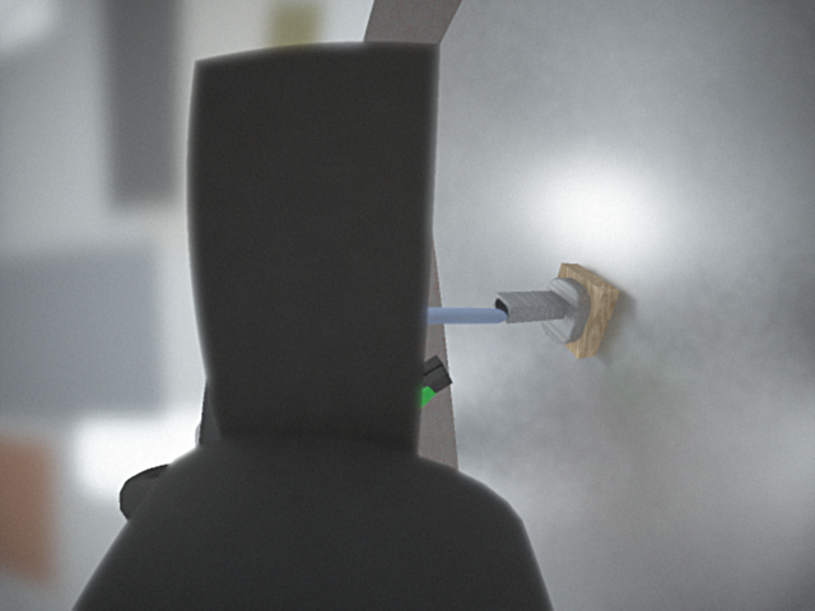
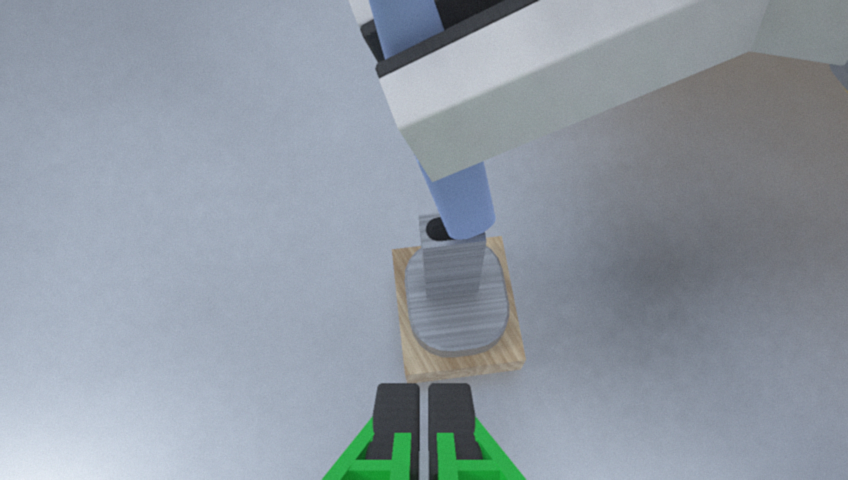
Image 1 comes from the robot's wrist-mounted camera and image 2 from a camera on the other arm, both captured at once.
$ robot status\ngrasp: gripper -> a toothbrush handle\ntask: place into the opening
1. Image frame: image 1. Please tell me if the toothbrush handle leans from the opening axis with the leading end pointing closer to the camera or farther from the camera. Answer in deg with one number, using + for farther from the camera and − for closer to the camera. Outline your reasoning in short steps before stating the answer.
If it were straight, the toothbrush handle would be seen about 58° from end-on
It's seen about 67° from end-on
Its tail end leans 67 - 58 = 9° farther from the camera, so its leading end points closer to the camera
Final answer: -9

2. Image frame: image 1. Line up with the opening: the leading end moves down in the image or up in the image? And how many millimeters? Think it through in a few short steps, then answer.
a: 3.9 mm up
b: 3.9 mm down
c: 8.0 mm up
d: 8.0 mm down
Leading end at x=504, y=315, opening at x=501, y=307
Gap along the axis ≈ 0.8 mm
Pushed straight in, it lands at x=505, y=315
Its miss has a component of 8.0 px down in the image
Scale that way ≈ 2.04 px/mm
Offset = 8.0 / 2.04 = 3.9 mm
Final answer: a

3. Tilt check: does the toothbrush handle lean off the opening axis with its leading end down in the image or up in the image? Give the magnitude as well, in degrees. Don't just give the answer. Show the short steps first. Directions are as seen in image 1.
Leading end at x=504, y=315
30 mm back along its center line: x=444, y=315
If it were straight, that would be at x=447, y=319
The difference has a component of 3.9 px up in the image
At about 2.18 px/mm, that's 3.9 / 2.18 = 1.8 mm
Its tail end leans asin(1.8 / 30) = 3° that way, so its leading end points down in the image
Final answer: Down, 3°

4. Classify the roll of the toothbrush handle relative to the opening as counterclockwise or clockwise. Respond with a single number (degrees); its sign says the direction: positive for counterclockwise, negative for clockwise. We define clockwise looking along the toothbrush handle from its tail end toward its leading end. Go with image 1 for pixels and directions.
12

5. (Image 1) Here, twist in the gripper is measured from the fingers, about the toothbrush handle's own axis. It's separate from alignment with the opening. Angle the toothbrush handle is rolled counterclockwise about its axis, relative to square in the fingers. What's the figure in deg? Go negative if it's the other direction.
0

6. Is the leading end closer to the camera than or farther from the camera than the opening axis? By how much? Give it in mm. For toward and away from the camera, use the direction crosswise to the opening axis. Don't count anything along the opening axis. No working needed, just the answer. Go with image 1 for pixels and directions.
Closer, 3.4 mm

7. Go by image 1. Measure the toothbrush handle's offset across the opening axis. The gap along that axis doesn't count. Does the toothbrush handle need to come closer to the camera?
No.
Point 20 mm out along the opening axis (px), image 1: x=465, y=309
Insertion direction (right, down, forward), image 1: [0.96, -0.05, 0.29]
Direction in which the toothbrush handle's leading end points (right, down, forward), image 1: [0.99, 0.01, 0.13]
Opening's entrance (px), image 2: x=452, y=227
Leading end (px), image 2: x=473, y=229
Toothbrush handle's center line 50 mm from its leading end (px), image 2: x=436, y=114
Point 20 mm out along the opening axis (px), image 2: x=453, y=186
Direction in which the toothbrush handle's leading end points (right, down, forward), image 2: [0.20, 0.36, 0.91]
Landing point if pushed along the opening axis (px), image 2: x=472, y=231
